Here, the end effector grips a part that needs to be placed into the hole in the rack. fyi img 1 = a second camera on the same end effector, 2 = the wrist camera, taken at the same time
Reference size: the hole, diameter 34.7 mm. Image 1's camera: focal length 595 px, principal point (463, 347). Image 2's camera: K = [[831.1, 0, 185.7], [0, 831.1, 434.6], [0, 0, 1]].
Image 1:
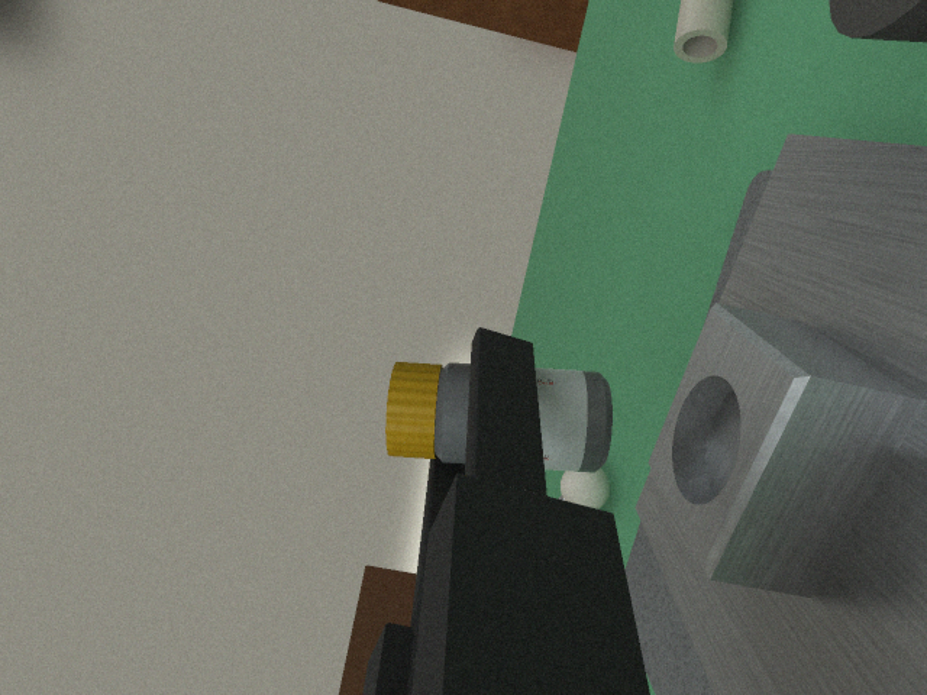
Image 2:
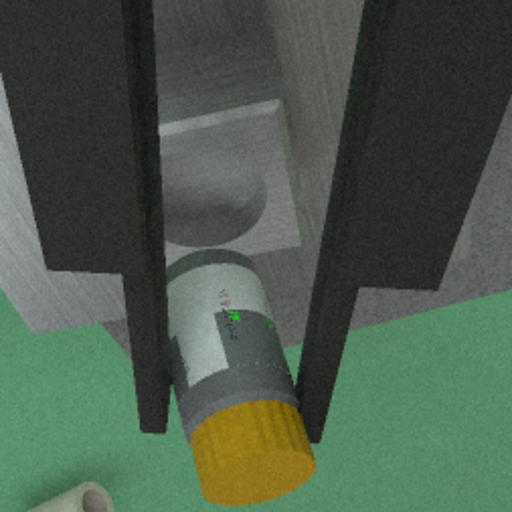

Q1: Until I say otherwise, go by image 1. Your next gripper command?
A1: Swing the part's rear end 8 degrees toward the top of the picture and 7 degrees toward the viewer, pivoting on its leading end. Then guide it straight in.
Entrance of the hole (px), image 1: (703, 438)
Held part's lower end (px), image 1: (603, 422)
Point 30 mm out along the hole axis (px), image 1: (596, 417)
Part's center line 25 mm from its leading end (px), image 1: (507, 416)
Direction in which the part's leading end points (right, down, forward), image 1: [1.00, 0.06, -0.03]
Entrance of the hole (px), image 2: (200, 201)
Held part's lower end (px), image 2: (203, 280)
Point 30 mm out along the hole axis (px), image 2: (203, 290)
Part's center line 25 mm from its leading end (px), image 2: (226, 364)
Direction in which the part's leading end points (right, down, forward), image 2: [-0.20, -0.85, 0.48]
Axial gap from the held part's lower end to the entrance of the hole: 28 mm
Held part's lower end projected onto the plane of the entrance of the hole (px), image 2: (200, 196)
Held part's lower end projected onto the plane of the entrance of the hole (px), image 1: (705, 442)
